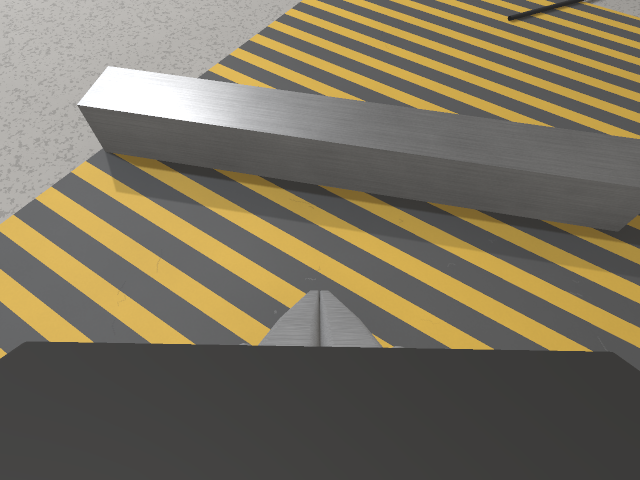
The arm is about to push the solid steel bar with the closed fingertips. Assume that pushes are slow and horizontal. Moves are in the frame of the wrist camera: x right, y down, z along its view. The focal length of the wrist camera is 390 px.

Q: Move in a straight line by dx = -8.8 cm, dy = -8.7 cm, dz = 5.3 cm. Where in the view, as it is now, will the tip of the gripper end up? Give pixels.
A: (140, 113)

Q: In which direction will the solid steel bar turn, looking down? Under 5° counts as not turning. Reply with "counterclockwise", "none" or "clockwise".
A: clockwise
